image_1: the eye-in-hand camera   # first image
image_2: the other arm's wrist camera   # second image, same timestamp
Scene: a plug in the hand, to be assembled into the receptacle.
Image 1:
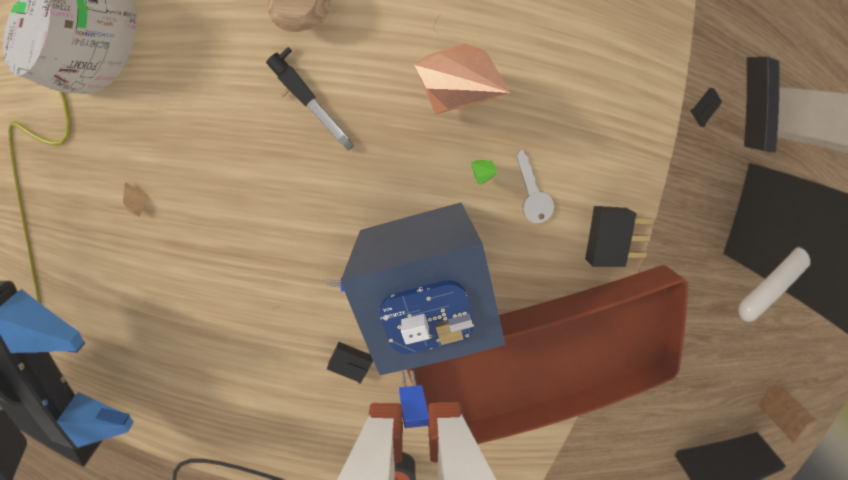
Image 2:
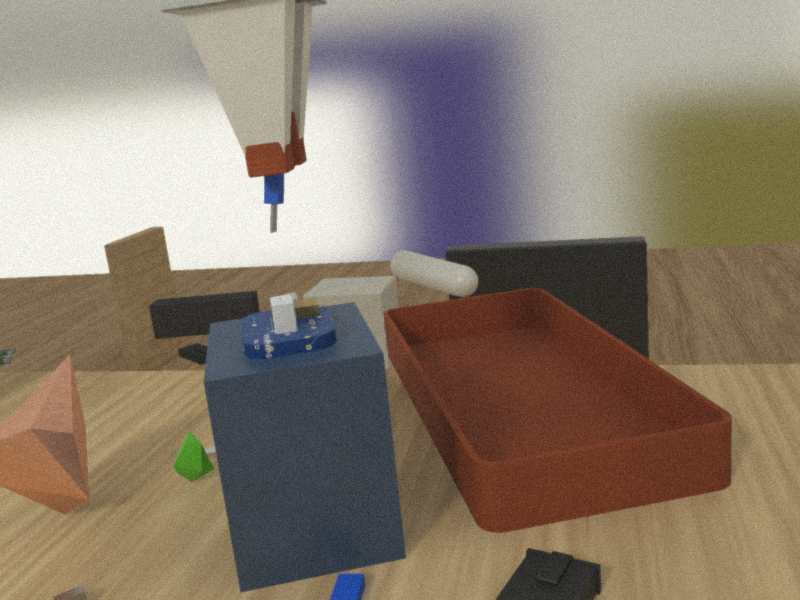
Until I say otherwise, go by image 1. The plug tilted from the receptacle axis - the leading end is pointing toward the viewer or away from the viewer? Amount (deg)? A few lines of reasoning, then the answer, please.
Leading end at (407, 372)
20 mm back along its center line: (414, 414)
If it were straight, that would be at (407, 409)
The difference has a component of 5.5 px away from the viewer
At about 2.1 px/mm, that's 5.5 / 2.1 = 2.6 mm
Its rear end leans asin(2.6 / 20) = 7° that way, so its leading end points toward the viewer
Final answer: toward, 7°
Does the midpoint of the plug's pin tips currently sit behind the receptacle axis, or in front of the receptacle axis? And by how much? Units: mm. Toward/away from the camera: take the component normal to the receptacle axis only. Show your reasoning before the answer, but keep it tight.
Image 1: leading end at (407, 372), receptacle at (415, 335)
Image 2: leading end at (273, 232), receptacle at (281, 299)
Let g be the gap along the axis, d the offset away from image 1's camera, and s the offset to the right in image 1
s ≈ -3.4 mm
In image 1 it looks 13.6 mm out along the axis: 0.55 g + 0.83 d + 0.02 s = 13.6
In image 2 it looks 21.1 mm out along the axis: 0.97 g - 0.06 d + 0.24 s = 21.1
Solving: g = 22.7 mm, d = 1.4 mm
Final answer: behind, 1.4 mm
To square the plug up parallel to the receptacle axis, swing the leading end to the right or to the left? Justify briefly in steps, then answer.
Leading end at (407, 372)
20 mm back along its center line: (414, 414)
If it were straight, that would be at (407, 409)
The difference has a component of 7.6 px to the right
At about 3.05 px/mm, that's 7.6 / 3.05 = 2.5 mm
Its rear end leans asin(2.5 / 20) = 7° that way, so its leading end points to the left
Final answer: right
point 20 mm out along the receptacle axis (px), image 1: (416, 364)
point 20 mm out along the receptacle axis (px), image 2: (273, 238)
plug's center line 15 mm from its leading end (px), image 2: (274, 184)
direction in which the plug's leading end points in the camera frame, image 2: [-0.04, 0.99, 0.15]
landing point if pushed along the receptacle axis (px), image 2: (283, 301)
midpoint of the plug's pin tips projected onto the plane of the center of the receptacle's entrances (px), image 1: (407, 338)
